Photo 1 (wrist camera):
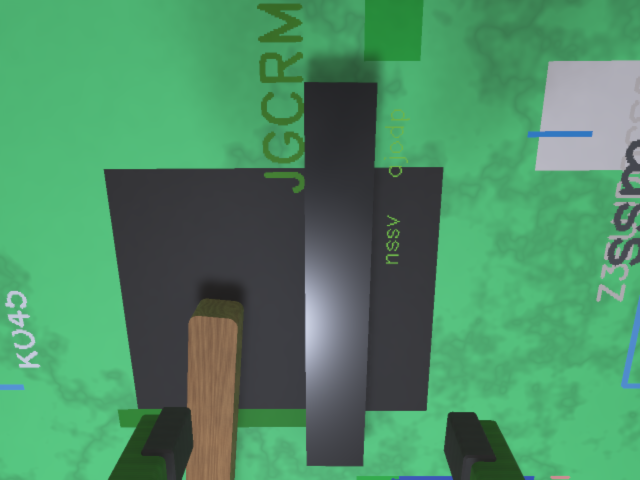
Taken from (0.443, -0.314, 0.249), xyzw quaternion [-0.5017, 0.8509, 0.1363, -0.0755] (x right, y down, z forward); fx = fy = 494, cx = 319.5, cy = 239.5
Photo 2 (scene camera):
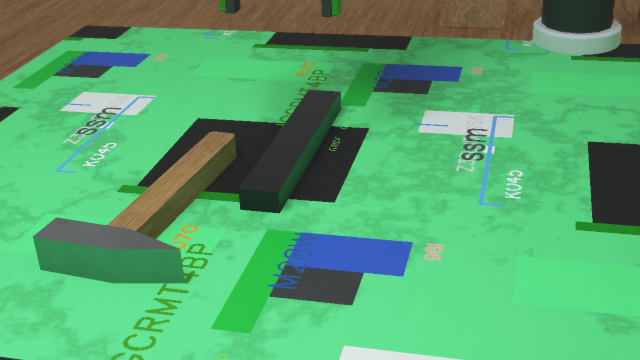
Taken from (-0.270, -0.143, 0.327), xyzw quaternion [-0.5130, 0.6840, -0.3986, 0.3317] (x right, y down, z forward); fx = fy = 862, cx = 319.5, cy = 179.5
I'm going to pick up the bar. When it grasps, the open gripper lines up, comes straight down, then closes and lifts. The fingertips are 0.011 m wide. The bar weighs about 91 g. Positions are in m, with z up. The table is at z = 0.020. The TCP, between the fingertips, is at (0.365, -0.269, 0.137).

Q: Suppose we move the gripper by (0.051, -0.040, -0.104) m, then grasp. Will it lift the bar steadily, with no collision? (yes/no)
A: yes

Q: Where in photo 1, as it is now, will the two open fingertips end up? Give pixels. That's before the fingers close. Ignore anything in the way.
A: (265, 142) and (424, 145)

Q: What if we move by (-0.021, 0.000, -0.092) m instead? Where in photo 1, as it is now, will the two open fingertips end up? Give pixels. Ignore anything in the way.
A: (268, 327) and (417, 330)
